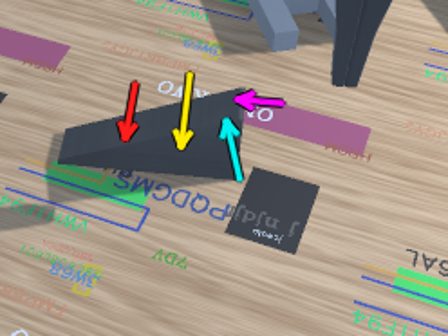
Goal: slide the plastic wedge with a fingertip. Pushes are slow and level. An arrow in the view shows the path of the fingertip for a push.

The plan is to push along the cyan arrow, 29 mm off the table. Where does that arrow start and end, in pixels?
From (239, 179) to (226, 121)

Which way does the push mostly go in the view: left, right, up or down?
up

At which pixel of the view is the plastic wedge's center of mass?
(175, 138)

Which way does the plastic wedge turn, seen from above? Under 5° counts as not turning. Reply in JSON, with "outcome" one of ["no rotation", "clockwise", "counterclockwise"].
{"outcome": "counterclockwise"}
